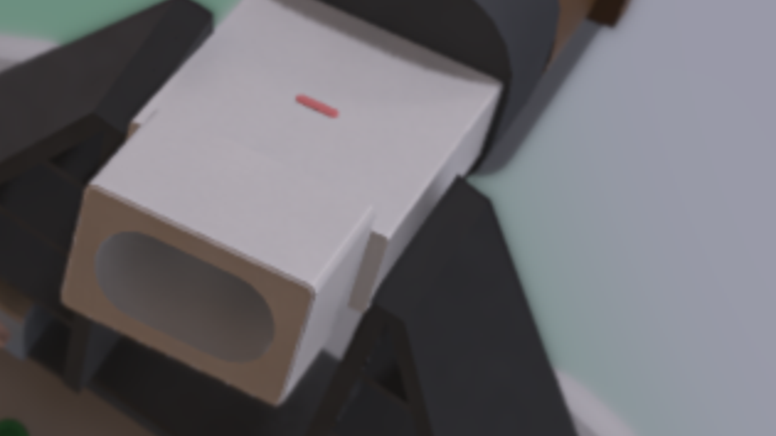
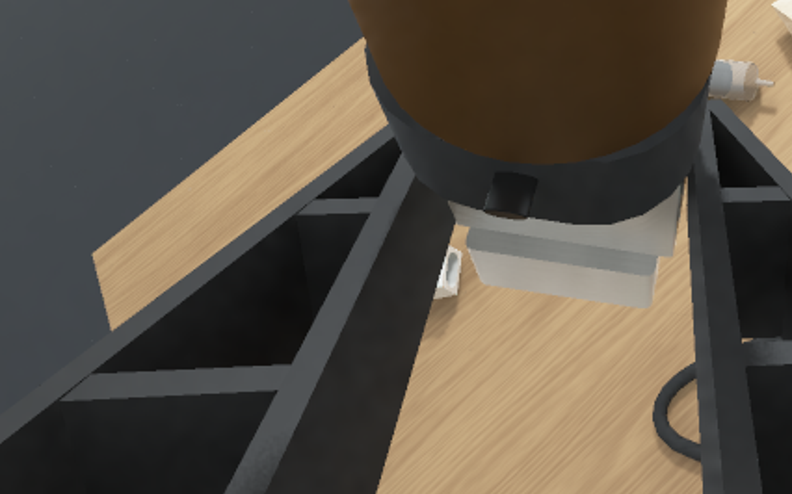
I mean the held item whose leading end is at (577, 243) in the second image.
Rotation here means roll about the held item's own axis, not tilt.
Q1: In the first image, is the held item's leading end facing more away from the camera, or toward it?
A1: Toward
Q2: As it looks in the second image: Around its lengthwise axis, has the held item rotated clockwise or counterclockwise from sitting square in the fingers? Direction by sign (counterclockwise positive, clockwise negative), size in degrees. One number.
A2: -10
